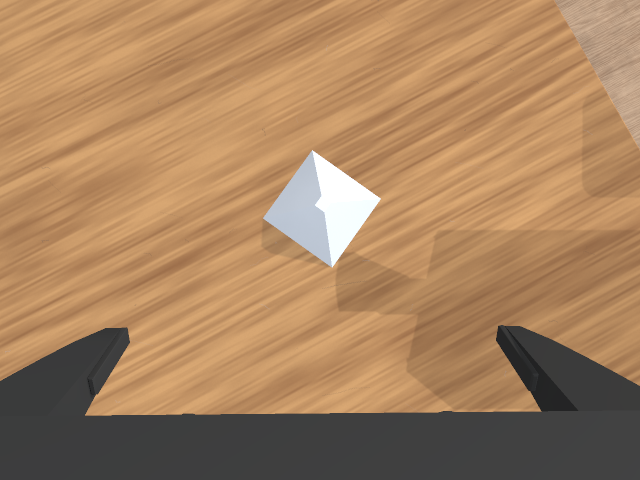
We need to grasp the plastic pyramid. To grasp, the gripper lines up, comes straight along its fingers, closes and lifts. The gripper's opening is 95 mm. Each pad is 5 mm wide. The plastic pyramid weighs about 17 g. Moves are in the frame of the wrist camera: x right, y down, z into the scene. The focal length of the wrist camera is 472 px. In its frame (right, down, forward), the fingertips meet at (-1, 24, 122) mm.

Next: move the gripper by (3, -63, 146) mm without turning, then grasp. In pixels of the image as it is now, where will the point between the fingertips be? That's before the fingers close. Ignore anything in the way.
(323, 171)

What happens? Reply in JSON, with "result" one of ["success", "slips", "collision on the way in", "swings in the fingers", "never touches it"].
{"result": "slips"}
